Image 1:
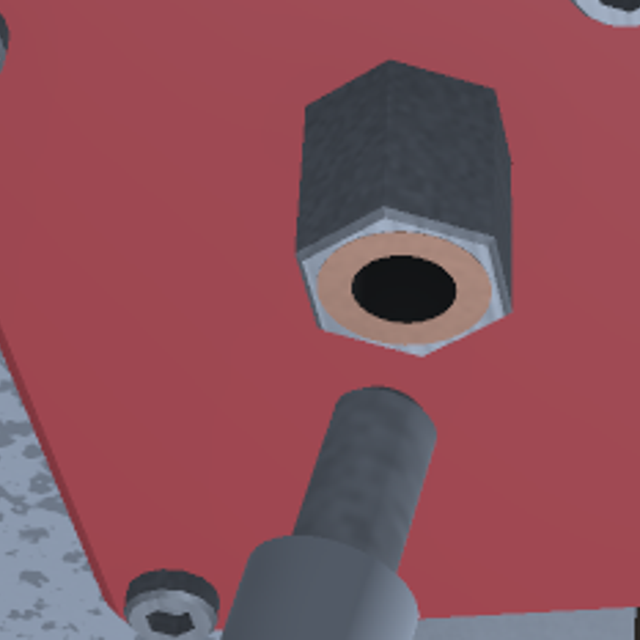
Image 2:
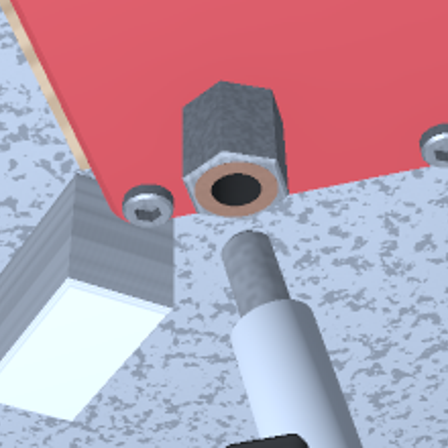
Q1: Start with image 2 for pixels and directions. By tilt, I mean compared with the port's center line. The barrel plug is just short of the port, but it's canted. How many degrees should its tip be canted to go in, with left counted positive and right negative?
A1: -13.1°

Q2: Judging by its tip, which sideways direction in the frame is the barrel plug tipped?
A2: Left
